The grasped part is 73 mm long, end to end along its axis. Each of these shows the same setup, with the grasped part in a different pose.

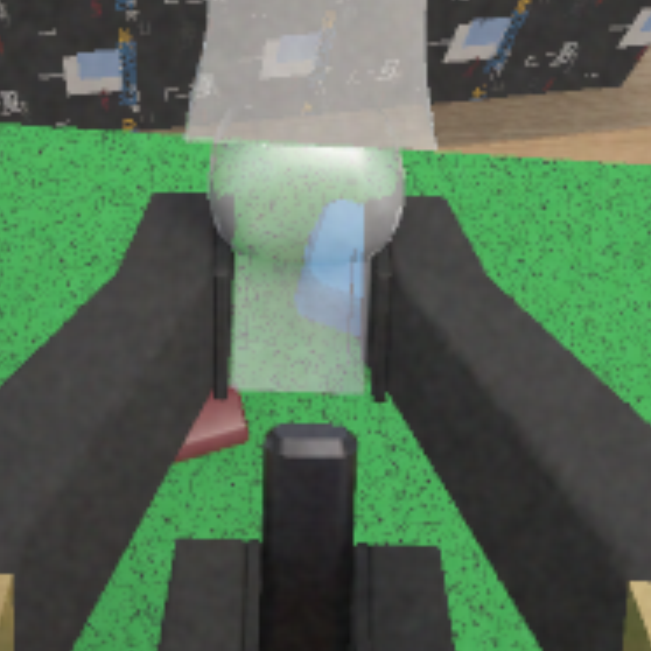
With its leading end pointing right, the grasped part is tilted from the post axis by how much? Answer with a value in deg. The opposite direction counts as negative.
-1

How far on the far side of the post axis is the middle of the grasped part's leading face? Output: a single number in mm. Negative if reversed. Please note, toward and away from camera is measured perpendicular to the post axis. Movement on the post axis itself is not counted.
-0.1

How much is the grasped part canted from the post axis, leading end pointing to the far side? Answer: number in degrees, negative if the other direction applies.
-1

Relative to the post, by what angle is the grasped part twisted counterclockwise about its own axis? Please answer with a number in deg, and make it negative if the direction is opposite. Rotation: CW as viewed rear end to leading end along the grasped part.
1

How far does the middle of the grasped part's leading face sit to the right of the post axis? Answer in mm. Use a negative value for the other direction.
-2.0

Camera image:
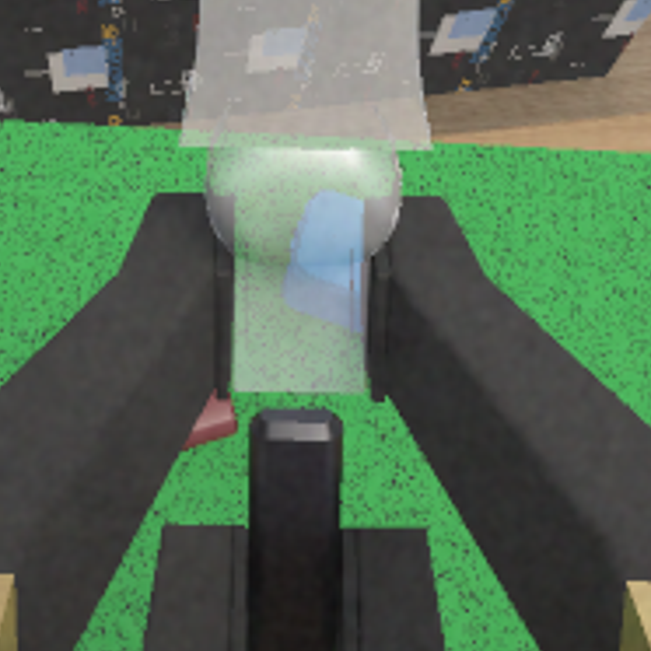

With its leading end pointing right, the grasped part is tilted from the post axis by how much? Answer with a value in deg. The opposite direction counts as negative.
0

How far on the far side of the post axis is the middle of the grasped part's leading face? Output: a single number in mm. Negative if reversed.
0.0

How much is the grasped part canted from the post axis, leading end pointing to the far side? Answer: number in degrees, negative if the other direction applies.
0

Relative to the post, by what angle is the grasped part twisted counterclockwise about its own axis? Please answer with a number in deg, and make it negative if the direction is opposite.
0

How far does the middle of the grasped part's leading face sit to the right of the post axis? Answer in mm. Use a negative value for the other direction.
0.0

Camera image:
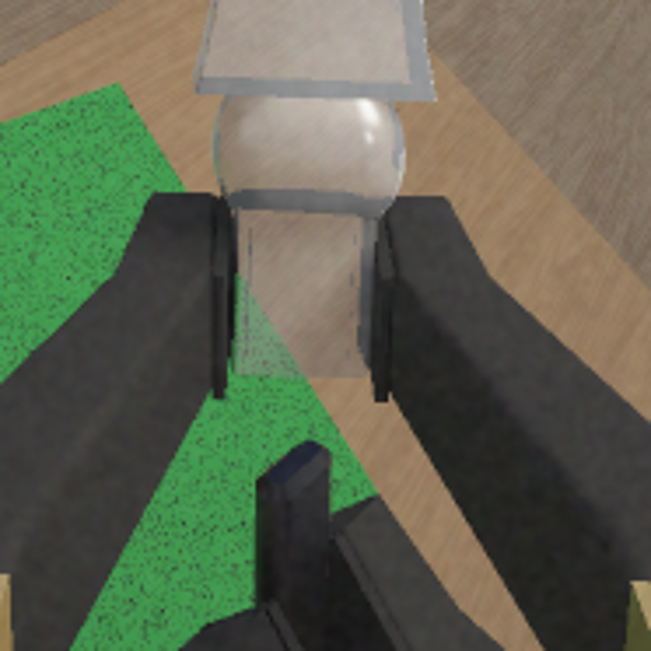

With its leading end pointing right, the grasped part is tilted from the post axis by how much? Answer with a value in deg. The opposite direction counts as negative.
-1

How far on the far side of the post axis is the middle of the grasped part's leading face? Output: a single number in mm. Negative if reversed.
-0.4

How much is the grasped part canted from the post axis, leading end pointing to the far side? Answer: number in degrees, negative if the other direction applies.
-15

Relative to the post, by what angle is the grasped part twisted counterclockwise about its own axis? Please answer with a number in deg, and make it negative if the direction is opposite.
-45

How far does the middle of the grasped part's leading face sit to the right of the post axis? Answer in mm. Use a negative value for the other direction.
0.0

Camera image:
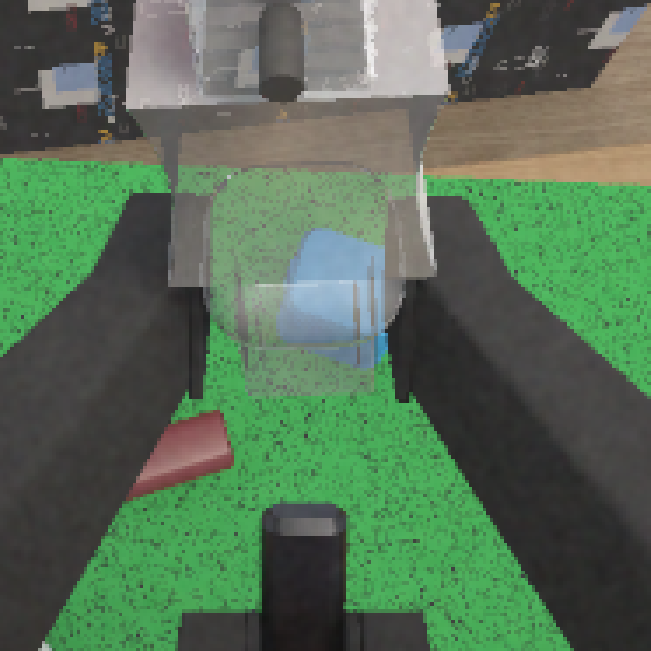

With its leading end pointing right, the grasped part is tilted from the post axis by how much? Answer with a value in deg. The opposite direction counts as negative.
3

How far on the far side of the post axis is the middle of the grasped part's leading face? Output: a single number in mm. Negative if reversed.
-1.9

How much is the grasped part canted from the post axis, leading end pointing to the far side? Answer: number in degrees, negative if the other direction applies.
30

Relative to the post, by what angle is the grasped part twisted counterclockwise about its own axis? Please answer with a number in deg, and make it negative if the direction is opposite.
-1

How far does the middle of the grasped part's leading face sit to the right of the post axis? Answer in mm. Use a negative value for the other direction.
0.2

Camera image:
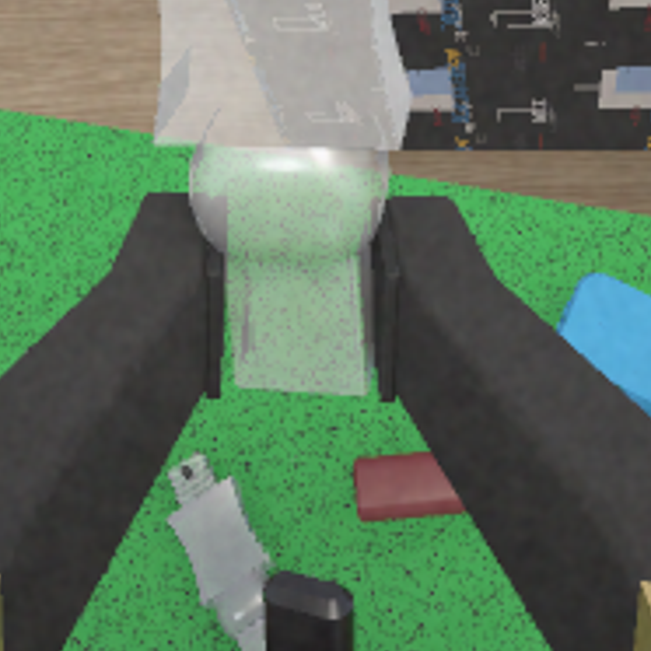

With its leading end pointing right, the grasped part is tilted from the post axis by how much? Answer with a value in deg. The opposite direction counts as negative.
3

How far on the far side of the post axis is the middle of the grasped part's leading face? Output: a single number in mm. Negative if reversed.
2.0

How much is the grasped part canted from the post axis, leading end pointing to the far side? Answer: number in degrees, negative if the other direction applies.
0

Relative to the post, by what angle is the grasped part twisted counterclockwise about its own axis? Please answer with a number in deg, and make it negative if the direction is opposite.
7

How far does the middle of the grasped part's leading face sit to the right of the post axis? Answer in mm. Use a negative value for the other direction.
0.7

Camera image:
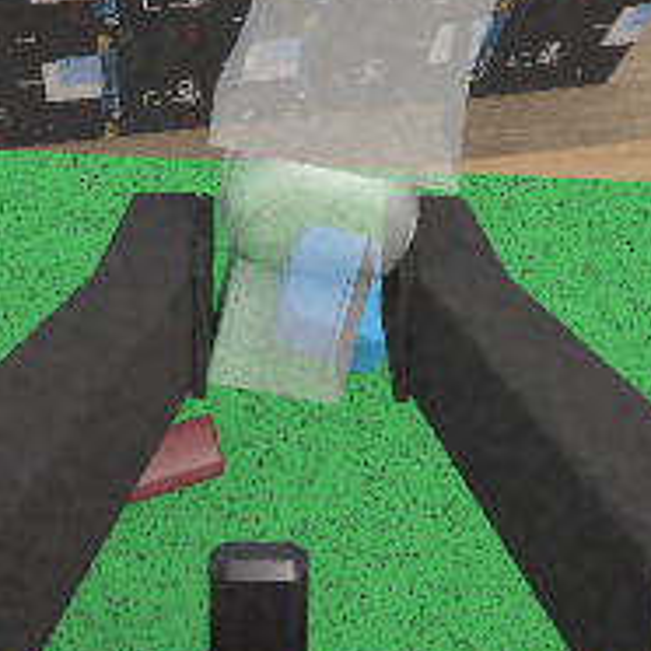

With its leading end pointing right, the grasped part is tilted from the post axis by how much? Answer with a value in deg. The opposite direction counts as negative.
-11

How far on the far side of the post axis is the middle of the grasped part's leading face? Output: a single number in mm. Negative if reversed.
11.9

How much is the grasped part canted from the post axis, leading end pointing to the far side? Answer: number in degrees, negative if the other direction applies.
4

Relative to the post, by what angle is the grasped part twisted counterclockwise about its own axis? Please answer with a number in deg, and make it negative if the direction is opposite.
0

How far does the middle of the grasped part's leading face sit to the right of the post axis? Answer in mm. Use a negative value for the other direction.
1.1

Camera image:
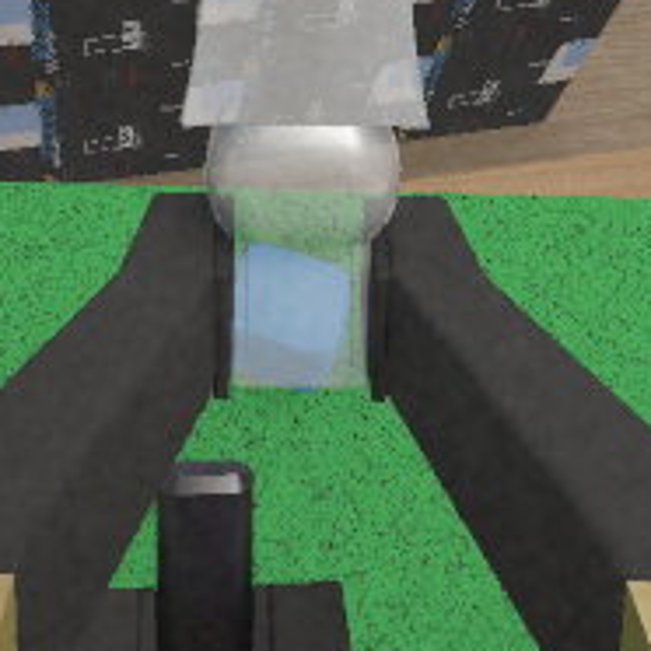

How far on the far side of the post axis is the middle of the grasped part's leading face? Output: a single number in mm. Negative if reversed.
3.2

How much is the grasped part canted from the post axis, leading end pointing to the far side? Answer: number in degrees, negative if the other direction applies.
-3

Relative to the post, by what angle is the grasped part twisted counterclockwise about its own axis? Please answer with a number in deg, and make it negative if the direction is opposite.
-3

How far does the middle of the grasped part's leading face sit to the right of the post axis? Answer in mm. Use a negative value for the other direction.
10.3
